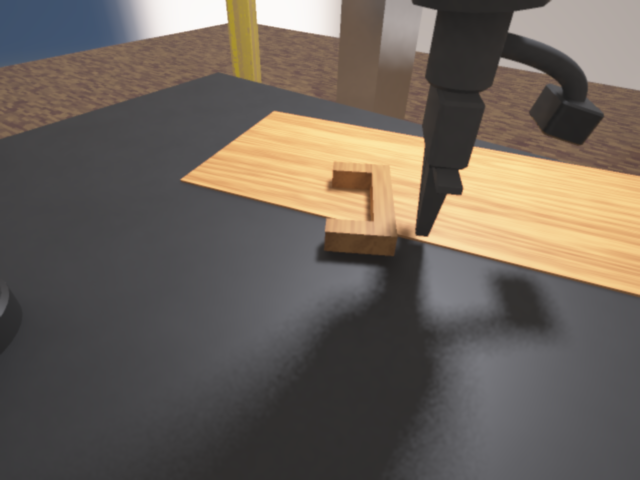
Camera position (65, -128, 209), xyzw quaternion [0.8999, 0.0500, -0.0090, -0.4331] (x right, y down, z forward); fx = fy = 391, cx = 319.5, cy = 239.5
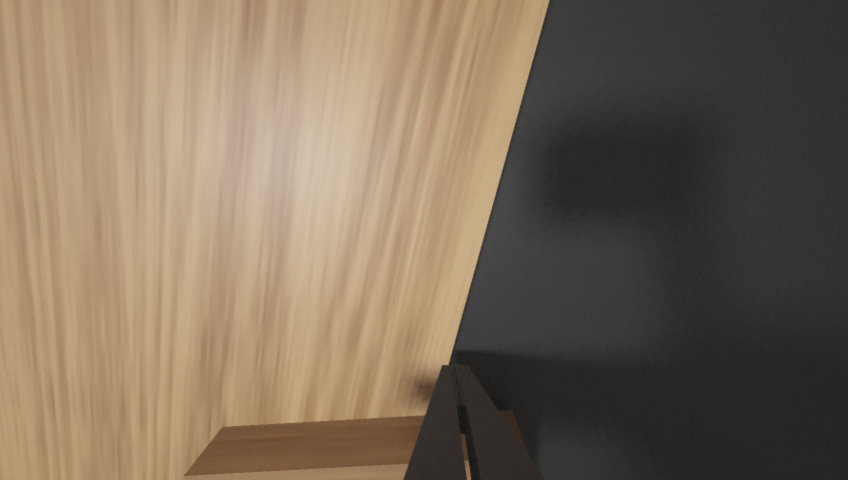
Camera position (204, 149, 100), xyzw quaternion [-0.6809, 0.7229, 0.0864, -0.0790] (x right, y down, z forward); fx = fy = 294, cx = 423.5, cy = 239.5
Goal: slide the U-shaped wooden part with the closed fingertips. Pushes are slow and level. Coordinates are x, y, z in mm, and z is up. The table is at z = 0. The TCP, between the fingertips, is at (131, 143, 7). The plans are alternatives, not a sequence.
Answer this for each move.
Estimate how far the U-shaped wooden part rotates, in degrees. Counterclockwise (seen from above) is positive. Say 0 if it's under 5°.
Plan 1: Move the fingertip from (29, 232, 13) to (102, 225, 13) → -35
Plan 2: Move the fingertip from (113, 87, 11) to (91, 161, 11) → 0
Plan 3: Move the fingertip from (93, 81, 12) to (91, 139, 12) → 0
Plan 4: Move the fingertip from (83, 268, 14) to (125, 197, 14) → -26
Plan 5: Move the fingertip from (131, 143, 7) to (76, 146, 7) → -26
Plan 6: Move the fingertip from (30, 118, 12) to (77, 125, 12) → 18
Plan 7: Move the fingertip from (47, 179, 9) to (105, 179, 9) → 0
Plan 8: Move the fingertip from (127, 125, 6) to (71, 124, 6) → -26
